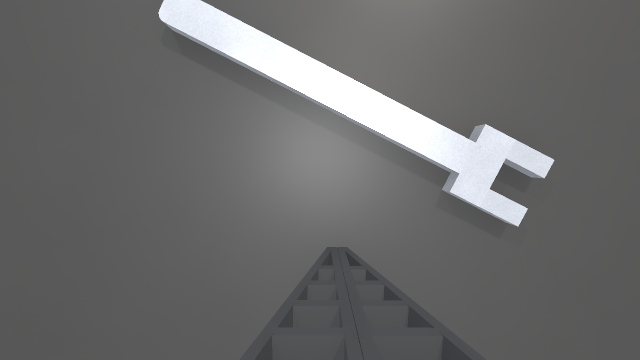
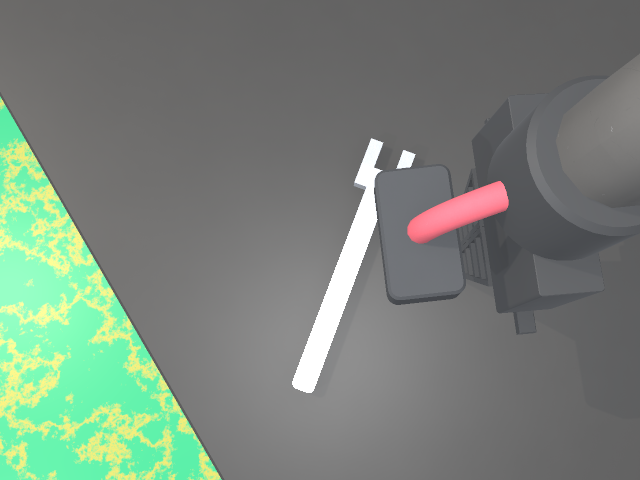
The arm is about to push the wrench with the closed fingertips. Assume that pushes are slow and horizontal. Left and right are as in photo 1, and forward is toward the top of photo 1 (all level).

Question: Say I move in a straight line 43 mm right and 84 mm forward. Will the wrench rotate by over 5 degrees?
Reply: Yes.

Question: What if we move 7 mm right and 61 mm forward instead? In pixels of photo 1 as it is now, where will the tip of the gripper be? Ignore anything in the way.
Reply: [351, 128]

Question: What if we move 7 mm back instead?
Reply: [336, 270]

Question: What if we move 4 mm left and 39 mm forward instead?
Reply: [328, 175]
